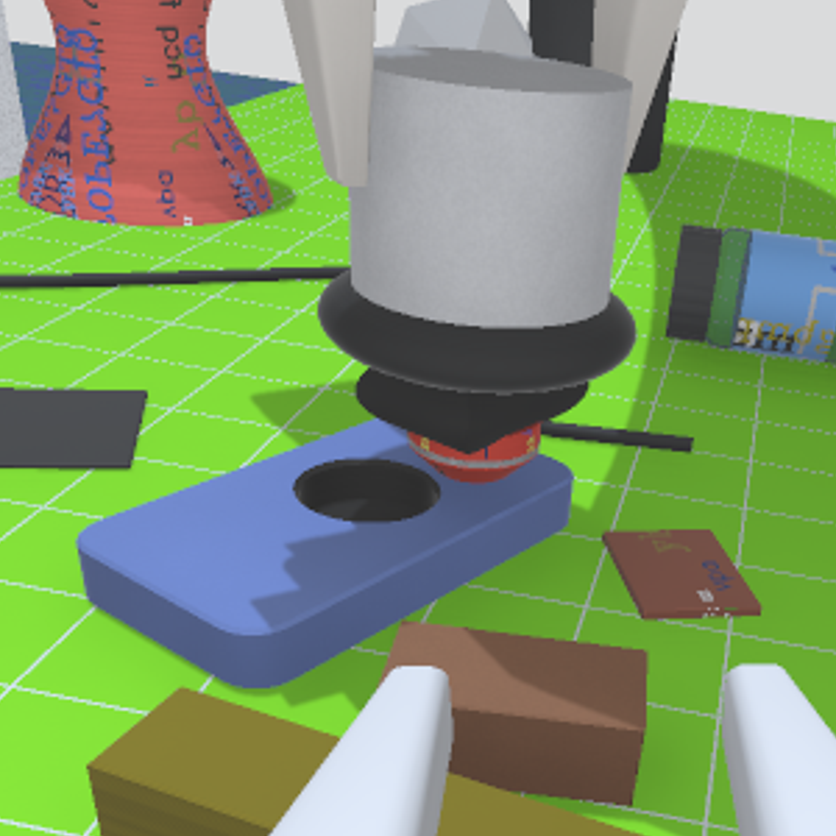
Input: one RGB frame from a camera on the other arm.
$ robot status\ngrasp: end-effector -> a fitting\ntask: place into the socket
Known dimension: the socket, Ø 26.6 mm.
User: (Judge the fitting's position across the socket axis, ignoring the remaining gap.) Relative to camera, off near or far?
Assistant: Far
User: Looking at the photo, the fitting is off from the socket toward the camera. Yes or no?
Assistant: No
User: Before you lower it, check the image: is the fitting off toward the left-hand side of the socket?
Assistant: No
